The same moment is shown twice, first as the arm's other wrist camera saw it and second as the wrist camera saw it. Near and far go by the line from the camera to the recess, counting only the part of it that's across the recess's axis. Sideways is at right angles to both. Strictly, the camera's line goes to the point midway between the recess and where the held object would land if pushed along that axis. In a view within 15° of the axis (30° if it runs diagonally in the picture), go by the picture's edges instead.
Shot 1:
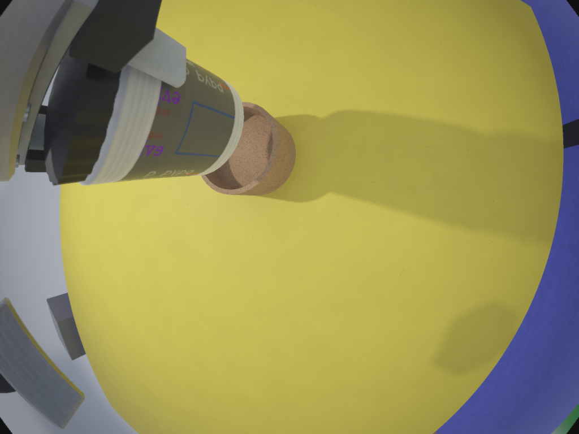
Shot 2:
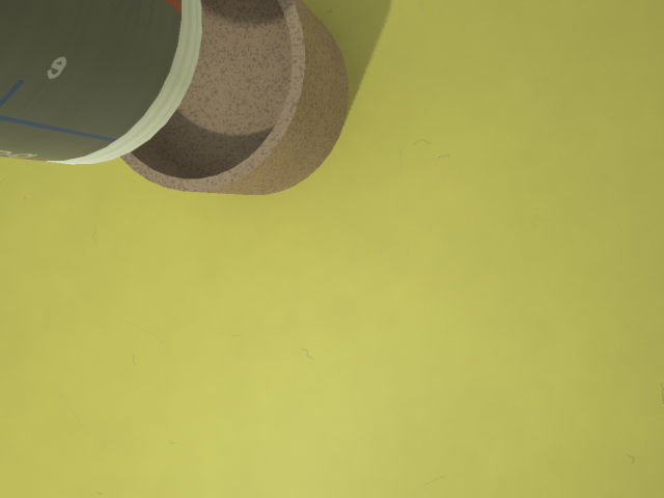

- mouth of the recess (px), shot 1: [232, 146]
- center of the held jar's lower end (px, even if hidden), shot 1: [201, 126]
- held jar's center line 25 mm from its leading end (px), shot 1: [174, 119]
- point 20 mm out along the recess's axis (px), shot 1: [217, 140]
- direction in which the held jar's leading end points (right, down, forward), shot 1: [0.28, -0.19, 0.94]
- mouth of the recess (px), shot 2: [190, 68]
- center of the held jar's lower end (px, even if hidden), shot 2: [82, 31]
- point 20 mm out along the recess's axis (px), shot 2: [148, 49]
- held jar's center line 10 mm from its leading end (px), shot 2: [52, 16]
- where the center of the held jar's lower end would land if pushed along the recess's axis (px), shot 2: [171, 69]
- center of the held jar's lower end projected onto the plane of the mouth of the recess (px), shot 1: [231, 138]

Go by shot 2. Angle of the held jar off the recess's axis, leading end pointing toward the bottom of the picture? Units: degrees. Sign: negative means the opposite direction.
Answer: 2

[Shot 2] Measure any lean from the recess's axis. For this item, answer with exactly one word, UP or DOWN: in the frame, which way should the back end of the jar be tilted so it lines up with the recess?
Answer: DOWN

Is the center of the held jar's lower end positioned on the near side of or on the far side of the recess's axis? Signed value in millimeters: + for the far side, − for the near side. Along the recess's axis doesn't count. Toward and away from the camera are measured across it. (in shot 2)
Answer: 6.3

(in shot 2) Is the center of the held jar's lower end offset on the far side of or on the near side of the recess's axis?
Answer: far side

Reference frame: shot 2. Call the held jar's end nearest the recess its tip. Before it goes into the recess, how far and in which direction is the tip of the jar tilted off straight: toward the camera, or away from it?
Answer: 6° away from the camera

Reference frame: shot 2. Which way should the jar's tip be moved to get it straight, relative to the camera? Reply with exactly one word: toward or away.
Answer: toward

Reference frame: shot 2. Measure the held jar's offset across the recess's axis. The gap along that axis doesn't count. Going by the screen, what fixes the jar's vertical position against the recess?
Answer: Bring it higher

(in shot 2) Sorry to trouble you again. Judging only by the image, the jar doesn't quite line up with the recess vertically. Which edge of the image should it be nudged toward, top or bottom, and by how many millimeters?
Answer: Top, 2.6 mm
